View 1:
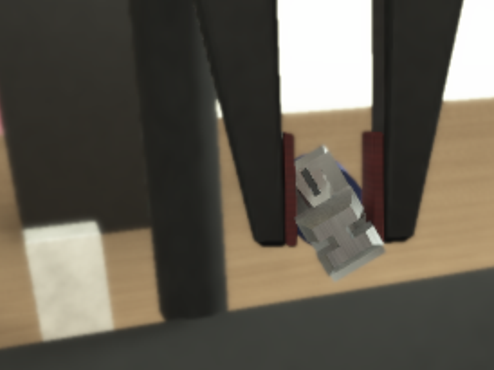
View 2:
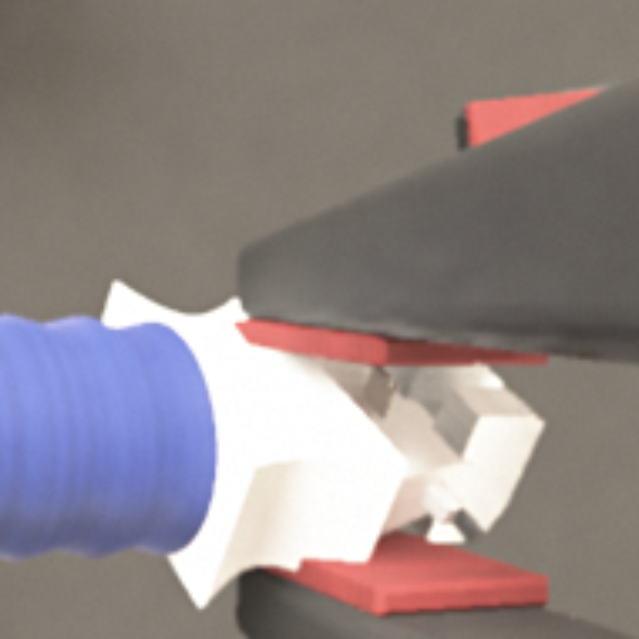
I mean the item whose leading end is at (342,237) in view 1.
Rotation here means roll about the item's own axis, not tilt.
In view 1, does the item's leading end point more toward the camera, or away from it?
Toward
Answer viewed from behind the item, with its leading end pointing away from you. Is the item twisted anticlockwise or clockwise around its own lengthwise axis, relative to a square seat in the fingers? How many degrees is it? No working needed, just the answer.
Clockwise, 29°
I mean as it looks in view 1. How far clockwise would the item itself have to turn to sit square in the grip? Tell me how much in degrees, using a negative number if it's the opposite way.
29
